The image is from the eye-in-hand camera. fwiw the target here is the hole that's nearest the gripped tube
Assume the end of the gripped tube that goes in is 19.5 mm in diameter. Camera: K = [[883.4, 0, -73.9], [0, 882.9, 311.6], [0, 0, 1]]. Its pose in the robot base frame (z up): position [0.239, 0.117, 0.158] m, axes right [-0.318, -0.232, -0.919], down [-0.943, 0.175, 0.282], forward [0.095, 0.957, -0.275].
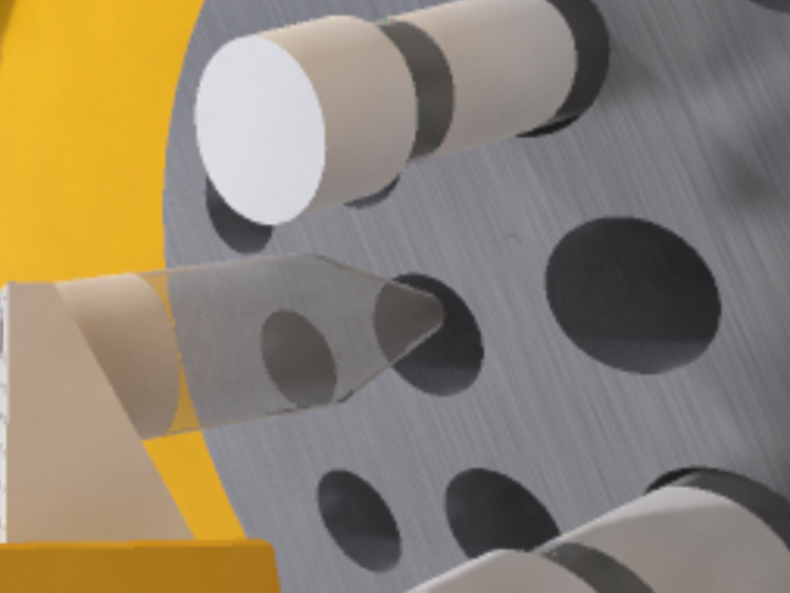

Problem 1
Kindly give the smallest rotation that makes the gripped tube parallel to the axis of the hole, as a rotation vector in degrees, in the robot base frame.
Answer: [2, -10, 0]
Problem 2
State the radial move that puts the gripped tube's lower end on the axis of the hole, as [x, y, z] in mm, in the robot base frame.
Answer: [-6.8, -1.6, 0.0]
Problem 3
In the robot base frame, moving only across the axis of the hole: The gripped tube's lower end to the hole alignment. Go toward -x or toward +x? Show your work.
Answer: Move toward the bottom of the picture ≈ 7.0 mm, along [-0.99, -0.14, 0.00]
Move away from the viewer ≈ -0.6 mm, along [-0.14, 0.99, 0.00]
x: 7.0 × -0.99 + -0.6 × -0.14 = -6.8 mm
=> -x
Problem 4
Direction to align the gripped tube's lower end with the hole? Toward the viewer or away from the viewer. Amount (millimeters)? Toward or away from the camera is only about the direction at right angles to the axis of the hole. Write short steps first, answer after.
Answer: Tip at (429,312), hole at (625,296)
Gap along the axis ≈ 29.9 mm
Pushed straight in, it lands at (594,251)
Its miss has a component of 4.1 px away from the viewer
Scale that way ≈ 7.12 px/mm
Offset = 4.1 / 7.12 = 0.6 mm
=> toward, 0.6 mm
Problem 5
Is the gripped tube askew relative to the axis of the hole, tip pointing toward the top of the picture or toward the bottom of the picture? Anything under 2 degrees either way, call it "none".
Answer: down
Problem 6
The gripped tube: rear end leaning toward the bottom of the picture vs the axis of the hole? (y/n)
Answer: no
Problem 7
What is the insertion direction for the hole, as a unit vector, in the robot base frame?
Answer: [0.00, 0.00, -1.00]
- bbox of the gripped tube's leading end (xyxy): [414, 293, 444, 331]
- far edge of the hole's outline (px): (555,320)
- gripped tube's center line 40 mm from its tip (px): (145,354)
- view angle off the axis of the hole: 38 degrees
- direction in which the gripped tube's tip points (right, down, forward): [0.97, -0.12, 0.22]
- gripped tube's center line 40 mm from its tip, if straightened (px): (165,409)
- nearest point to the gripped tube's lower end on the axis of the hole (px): (458,361)
